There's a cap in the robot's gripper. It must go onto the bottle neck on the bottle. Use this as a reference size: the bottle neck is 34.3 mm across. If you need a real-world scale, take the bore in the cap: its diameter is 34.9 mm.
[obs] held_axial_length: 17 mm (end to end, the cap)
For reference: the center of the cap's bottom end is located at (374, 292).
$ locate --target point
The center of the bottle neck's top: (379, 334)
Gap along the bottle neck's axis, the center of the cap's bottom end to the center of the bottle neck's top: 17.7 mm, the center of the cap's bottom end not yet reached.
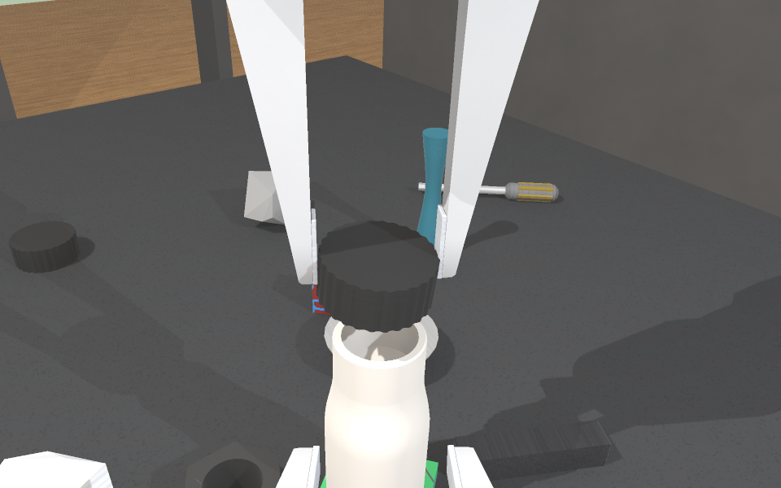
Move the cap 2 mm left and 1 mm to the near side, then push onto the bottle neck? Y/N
No. That move goes the wrong way. Swing the cap's top 5° left and 3° to the far side, pivoting on its lower end. Move the cap 2 mm right and 1 mm to the near side. Then guide it straight on.
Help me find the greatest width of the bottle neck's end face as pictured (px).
91 px
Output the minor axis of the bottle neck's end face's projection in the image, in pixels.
58 px
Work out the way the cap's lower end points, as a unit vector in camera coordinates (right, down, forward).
[-0.11, 0.82, 0.56]
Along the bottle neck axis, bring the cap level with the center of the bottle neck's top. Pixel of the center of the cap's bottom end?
(373, 332)
